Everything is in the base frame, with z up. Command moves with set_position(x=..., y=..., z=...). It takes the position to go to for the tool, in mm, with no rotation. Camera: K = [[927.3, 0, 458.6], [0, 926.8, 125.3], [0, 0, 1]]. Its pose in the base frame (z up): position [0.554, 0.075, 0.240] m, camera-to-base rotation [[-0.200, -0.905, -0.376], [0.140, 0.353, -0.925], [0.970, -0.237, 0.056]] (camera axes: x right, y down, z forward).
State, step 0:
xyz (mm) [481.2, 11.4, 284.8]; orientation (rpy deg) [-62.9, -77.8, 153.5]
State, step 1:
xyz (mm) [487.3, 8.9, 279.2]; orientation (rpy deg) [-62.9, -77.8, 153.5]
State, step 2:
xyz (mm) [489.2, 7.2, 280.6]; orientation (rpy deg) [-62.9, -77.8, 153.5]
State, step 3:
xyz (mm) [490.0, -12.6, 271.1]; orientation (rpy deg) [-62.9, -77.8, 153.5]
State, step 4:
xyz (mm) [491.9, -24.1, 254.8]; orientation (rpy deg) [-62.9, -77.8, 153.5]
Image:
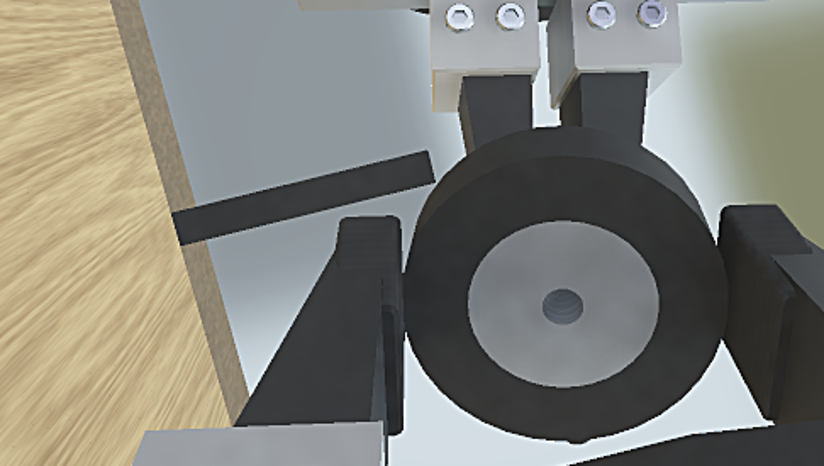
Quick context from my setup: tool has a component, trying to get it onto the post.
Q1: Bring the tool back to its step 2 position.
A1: set_position(x=489.2, y=7.2, z=280.6)
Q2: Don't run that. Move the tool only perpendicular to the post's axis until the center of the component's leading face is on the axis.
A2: set_position(x=461.3, y=-24.3, z=253.1)
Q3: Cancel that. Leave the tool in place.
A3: set_position(x=491.9, y=-24.1, z=254.8)
